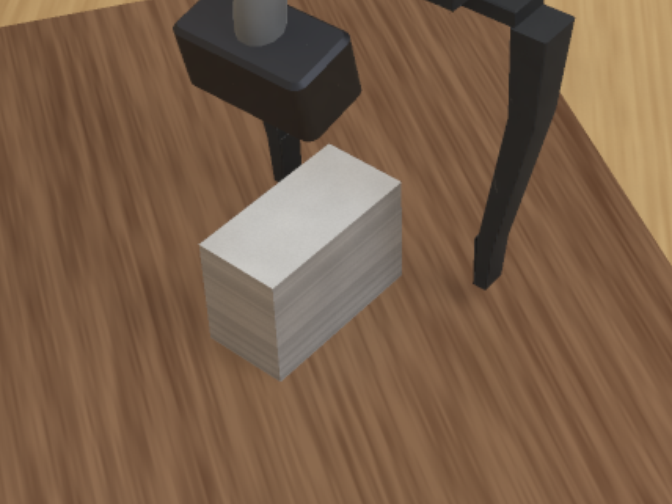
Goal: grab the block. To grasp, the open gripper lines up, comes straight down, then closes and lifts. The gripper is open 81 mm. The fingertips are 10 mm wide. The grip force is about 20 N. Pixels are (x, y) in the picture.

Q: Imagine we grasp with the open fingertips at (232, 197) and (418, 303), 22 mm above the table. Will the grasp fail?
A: No
